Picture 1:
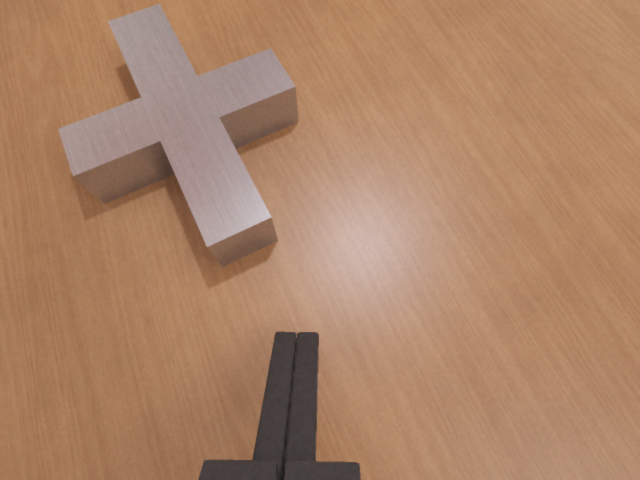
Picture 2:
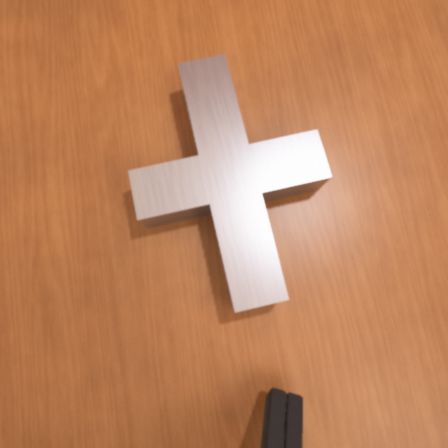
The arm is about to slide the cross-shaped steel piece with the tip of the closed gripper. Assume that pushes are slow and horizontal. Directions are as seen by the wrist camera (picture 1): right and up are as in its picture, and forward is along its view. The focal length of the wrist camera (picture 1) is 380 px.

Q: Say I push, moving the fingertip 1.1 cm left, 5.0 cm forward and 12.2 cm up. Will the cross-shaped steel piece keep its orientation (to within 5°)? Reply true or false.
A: false
